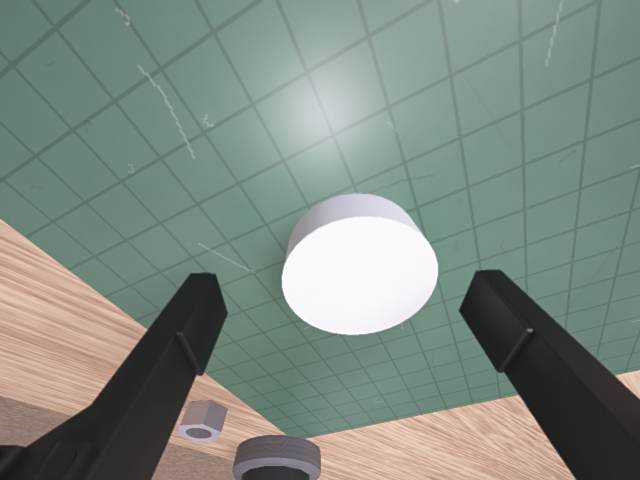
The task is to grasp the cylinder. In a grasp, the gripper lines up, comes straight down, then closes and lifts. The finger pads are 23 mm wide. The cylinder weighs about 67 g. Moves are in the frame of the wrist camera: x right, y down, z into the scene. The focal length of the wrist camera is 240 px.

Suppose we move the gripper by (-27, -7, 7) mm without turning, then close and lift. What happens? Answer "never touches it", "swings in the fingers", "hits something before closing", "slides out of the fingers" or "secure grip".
hits something before closing

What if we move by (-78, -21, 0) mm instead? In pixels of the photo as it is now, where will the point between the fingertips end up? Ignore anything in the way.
(158, 242)

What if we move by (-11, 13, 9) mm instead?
(318, 317)

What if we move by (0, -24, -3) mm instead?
(344, 235)

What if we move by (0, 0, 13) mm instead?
(341, 286)

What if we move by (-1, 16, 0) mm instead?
(341, 330)
